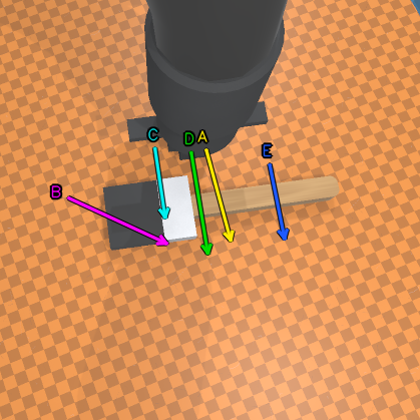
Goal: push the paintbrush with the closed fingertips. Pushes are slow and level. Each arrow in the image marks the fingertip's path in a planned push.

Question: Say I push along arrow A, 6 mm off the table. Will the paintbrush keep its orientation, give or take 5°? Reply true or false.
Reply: false
